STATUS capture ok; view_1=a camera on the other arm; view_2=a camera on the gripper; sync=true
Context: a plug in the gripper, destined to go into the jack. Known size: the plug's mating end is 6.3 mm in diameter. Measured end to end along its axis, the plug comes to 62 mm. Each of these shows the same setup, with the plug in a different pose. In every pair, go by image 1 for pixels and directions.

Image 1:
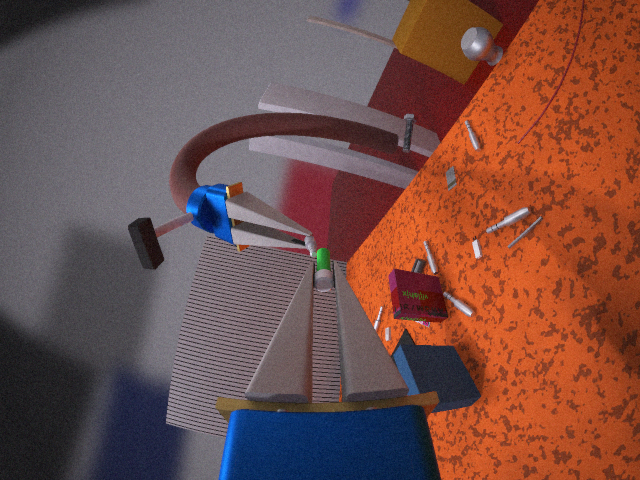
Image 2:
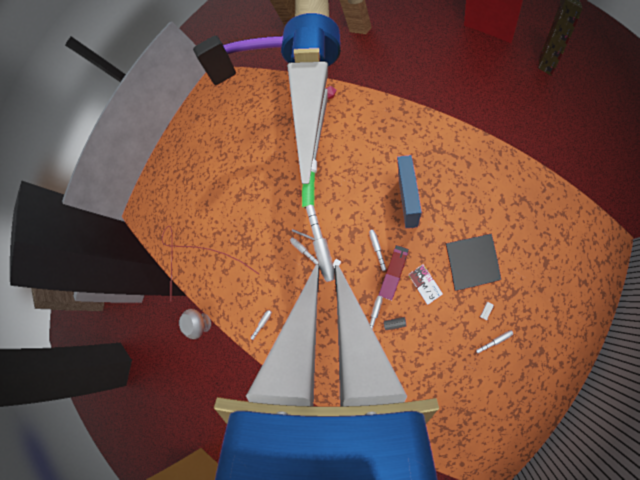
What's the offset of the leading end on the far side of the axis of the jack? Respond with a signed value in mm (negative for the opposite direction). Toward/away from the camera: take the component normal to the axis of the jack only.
1.9
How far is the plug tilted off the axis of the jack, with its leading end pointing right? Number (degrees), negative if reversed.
6
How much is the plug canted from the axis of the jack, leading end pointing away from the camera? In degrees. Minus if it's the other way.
-16

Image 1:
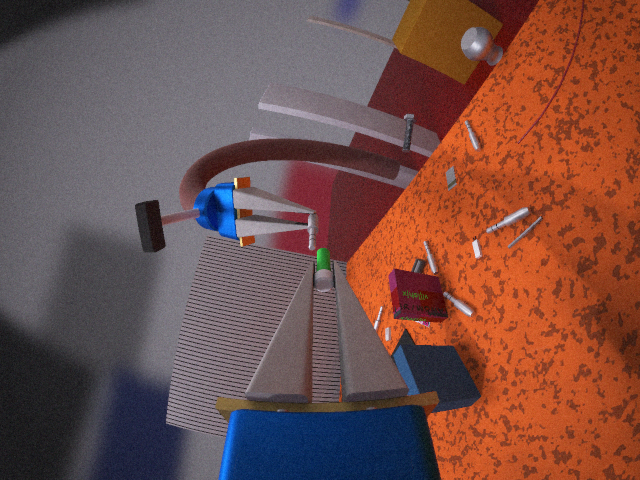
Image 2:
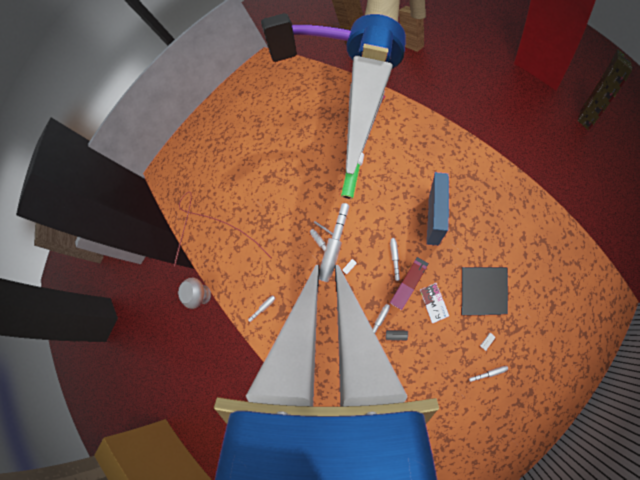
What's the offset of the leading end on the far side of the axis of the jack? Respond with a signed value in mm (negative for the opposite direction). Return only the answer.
0.5
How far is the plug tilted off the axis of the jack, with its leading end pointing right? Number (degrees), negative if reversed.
0
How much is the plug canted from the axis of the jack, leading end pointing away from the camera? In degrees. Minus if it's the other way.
4
